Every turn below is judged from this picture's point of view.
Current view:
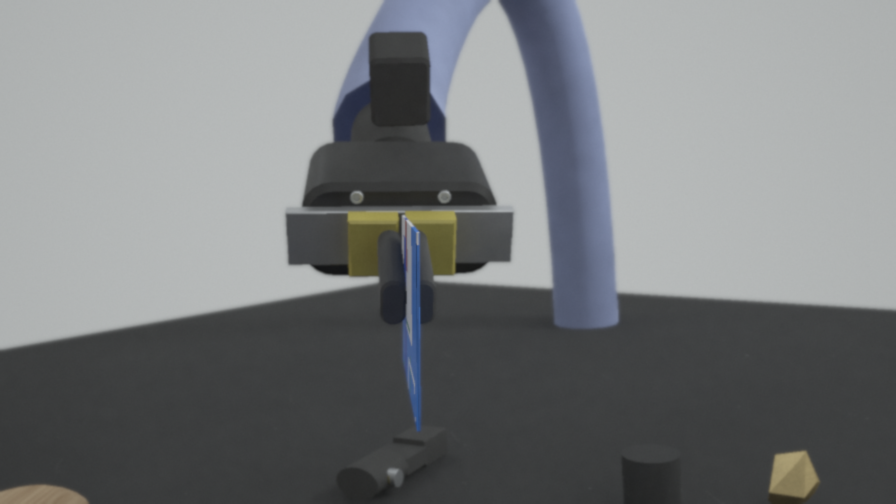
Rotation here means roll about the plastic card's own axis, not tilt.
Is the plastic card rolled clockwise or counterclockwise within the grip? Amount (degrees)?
0.0 degrees
